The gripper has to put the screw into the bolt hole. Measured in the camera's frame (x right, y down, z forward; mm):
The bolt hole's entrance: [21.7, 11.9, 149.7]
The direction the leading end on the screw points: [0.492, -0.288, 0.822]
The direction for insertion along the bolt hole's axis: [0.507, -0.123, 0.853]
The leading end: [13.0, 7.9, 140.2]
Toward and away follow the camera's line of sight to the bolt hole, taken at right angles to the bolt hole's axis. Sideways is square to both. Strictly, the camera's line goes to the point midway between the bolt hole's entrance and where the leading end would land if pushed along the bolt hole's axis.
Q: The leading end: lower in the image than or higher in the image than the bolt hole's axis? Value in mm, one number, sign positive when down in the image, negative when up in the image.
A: -6.1
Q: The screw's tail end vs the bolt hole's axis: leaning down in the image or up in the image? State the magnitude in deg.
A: 9° down
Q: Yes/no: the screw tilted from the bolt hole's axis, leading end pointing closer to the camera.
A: Yes
